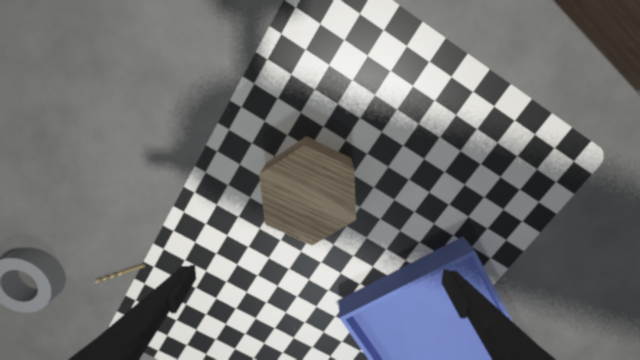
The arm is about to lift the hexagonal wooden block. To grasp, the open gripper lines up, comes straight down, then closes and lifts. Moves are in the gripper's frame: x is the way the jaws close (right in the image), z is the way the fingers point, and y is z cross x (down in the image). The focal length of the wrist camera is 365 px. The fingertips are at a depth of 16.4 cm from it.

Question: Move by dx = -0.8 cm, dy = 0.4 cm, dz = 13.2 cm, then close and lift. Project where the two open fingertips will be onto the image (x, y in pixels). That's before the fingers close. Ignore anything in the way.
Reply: [241, 186] and [380, 189]

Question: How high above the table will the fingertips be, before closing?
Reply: 1.7 cm

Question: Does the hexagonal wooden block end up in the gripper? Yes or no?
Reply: Yes

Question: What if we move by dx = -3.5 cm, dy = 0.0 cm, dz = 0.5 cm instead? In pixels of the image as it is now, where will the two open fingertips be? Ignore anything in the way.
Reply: [123, 264] and [361, 268]

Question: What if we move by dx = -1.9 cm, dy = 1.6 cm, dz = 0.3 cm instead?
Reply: [161, 296] and [395, 301]

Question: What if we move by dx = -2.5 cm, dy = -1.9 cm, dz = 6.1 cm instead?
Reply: [184, 187] and [370, 190]

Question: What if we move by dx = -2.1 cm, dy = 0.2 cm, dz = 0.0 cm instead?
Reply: [149, 274] and [394, 278]
